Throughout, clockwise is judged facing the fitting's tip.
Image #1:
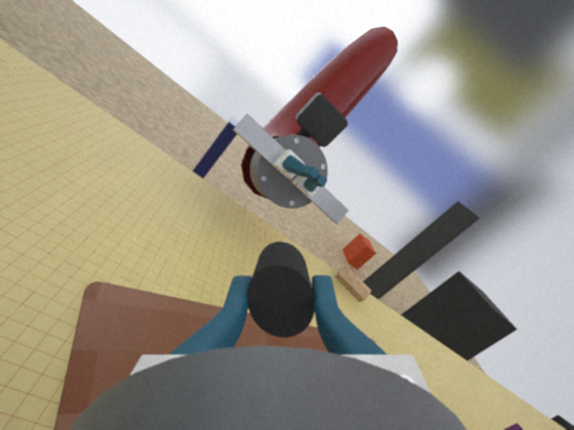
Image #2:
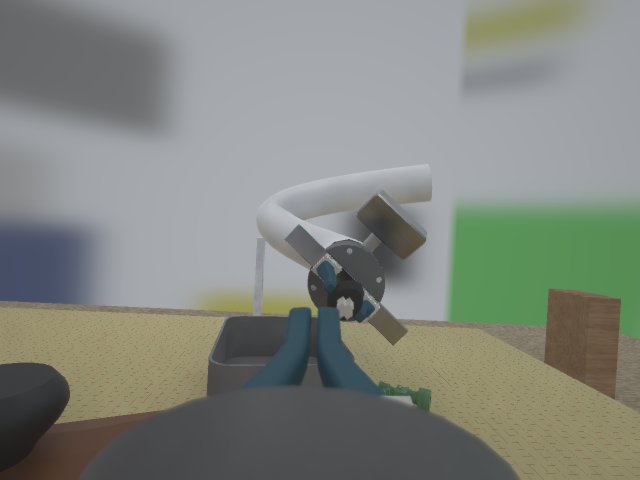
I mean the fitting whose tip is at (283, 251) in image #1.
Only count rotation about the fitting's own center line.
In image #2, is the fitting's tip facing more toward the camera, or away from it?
toward

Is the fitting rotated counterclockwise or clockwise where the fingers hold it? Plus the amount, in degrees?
10° clockwise

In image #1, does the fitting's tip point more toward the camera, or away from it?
away

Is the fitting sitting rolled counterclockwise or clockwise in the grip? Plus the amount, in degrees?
10° clockwise
